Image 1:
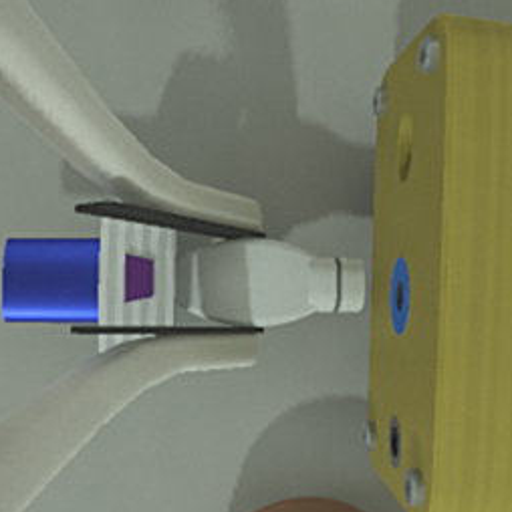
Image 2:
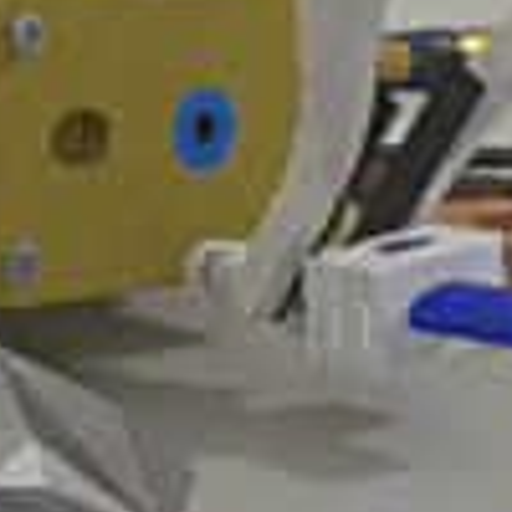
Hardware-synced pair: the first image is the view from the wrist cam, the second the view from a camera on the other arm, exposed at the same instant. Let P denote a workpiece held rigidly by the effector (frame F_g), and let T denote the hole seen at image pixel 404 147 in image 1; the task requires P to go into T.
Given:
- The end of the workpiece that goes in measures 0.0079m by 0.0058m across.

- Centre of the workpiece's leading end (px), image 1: [360, 285]
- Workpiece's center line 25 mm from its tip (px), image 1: [191, 281]
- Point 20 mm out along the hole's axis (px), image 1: [248, 139]
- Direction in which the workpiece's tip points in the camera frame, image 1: [0.96, 0.01, 0.28]
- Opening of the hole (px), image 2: [81, 140]
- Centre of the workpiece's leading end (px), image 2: [207, 265]
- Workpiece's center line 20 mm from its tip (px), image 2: [326, 285]
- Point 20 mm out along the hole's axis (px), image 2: [200, 163]
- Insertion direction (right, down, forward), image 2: [-0.67, -0.18, 0.72]
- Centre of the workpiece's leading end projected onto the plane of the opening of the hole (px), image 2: [195, 262]
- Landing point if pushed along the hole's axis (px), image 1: [374, 285]

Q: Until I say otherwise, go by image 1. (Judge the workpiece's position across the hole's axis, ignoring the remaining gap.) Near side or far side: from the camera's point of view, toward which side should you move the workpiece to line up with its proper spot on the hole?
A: Near side

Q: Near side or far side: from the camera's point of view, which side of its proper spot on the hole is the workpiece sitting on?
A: Far side

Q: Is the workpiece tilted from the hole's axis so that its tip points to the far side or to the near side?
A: Far side

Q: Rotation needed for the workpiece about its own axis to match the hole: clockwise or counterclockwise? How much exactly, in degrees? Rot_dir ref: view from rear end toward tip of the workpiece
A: 5° clockwise

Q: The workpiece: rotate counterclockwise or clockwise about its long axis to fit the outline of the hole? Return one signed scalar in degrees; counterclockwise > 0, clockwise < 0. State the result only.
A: -5

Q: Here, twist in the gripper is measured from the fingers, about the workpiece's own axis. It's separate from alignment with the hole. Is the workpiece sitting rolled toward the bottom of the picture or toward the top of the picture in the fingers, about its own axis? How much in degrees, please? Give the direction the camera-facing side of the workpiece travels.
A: 0°

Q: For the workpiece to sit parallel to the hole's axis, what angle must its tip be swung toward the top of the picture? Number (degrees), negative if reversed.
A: 0

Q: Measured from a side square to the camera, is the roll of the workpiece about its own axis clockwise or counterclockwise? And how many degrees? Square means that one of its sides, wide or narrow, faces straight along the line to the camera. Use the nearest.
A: 3° counterclockwise

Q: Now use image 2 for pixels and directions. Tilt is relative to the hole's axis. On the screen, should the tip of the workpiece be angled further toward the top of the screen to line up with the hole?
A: Yes

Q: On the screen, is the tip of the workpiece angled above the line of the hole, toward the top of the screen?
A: No
